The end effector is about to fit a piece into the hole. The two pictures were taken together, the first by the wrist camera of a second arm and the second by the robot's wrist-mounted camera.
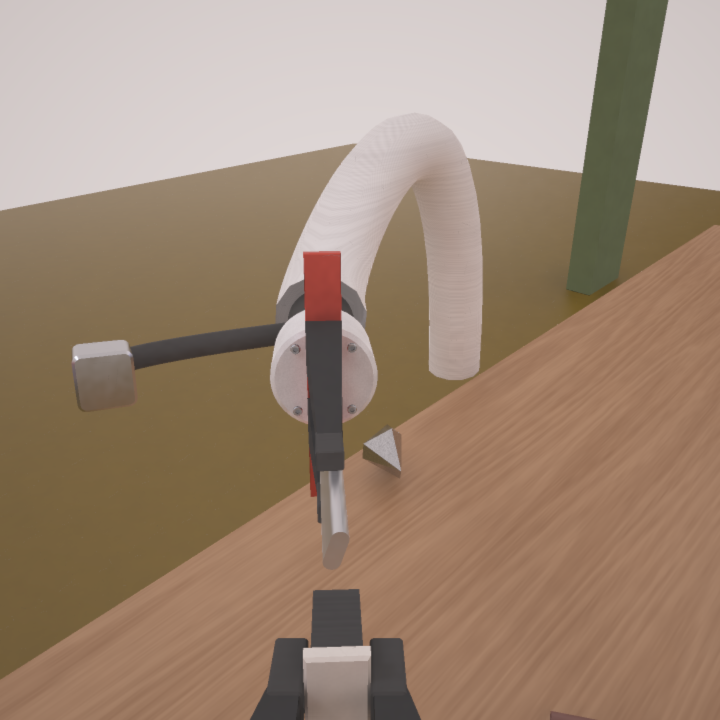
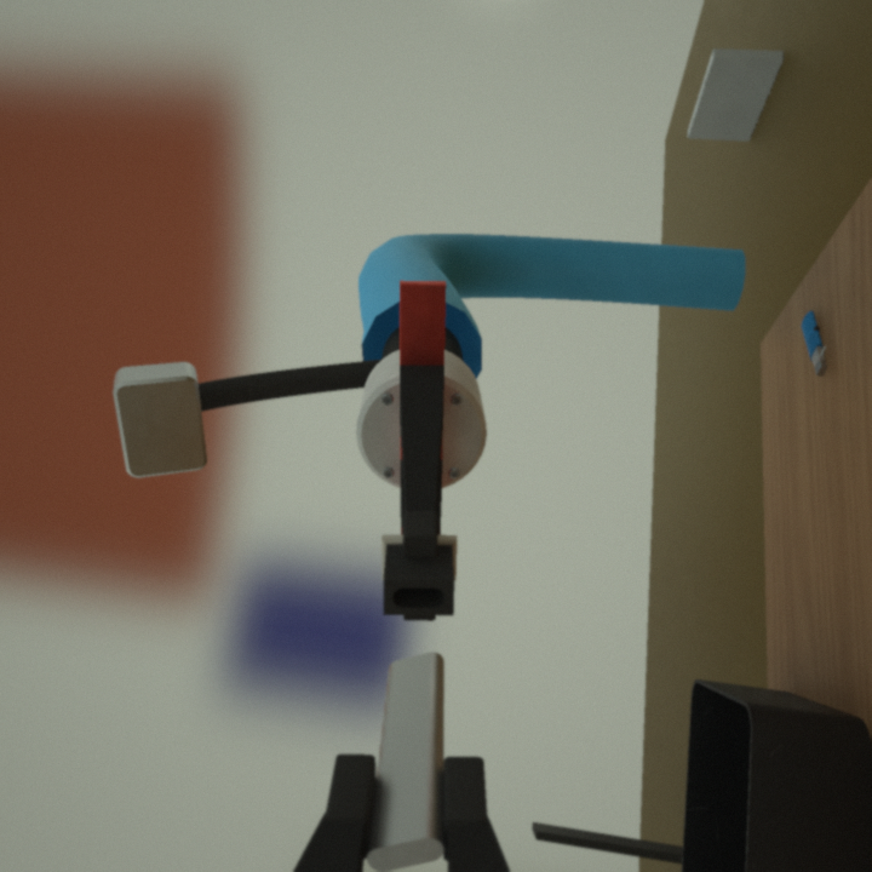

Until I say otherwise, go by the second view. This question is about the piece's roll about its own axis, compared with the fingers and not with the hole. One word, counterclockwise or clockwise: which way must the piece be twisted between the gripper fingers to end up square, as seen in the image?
clockwise
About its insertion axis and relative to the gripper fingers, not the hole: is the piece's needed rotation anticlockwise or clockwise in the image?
clockwise
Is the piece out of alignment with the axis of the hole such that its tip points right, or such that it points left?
right
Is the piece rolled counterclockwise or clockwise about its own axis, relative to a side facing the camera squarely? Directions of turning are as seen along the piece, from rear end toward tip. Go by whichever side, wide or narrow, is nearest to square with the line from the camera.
counterclockwise
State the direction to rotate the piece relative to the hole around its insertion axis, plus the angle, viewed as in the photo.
clockwise, 18°
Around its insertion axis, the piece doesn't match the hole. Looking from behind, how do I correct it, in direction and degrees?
Clockwise by 18°
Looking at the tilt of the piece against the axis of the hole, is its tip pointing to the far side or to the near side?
far side
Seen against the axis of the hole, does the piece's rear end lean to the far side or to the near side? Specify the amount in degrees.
near side, 2°
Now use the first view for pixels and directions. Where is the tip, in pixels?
(336, 551)
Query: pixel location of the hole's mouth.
(336, 621)
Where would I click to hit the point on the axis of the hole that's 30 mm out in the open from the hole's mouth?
(335, 550)
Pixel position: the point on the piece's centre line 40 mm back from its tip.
(331, 481)
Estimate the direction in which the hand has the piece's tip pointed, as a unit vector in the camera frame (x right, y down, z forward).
[0.08, 0.34, -0.94]
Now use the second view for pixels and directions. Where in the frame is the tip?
(416, 665)
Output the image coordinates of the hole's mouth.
(418, 598)
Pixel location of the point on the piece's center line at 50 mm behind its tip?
(406, 837)
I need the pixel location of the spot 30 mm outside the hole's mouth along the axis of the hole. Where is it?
(417, 667)
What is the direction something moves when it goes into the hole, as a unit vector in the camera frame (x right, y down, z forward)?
[-0.01, -0.37, 0.93]
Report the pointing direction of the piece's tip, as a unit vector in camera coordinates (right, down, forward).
[0.01, -0.34, 0.94]
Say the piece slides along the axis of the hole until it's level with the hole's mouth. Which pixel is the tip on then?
(417, 598)
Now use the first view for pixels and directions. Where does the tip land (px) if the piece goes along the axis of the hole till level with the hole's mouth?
(336, 620)
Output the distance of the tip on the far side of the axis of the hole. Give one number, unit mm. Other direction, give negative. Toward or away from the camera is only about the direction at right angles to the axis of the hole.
-0.4
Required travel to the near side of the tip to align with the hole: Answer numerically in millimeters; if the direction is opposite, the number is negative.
-0.4
